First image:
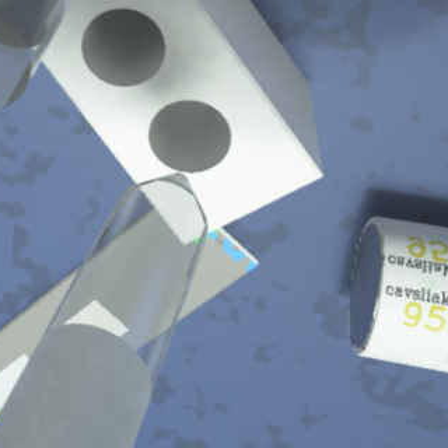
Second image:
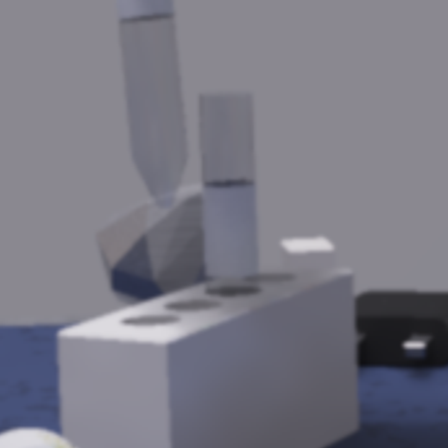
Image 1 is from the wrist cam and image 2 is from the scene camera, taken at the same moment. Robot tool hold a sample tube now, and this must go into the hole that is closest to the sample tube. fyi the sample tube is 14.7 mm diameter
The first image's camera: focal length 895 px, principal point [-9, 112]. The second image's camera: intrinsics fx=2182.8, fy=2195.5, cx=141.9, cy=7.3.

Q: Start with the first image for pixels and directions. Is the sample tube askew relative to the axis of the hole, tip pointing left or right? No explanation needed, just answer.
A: Right
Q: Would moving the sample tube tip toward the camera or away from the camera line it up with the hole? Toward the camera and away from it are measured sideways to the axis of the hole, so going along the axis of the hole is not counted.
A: Away
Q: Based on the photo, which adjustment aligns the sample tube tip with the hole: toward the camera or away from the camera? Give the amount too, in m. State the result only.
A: 0.0057 m away
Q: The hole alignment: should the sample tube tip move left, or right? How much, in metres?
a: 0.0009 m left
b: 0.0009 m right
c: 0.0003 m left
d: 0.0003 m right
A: b
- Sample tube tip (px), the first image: [178, 182]
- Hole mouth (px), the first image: [189, 137]
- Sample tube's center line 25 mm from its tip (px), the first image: [141, 264]
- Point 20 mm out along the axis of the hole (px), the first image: [183, 187]
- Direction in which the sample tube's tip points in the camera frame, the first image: [0.39, -0.41, 0.83]
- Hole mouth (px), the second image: [150, 320]
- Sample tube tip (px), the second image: [165, 208]
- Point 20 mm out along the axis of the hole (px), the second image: [147, 243]
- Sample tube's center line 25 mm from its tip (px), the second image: [155, 111]
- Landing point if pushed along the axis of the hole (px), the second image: [169, 317]
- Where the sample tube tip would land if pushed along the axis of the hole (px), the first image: [187, 110]
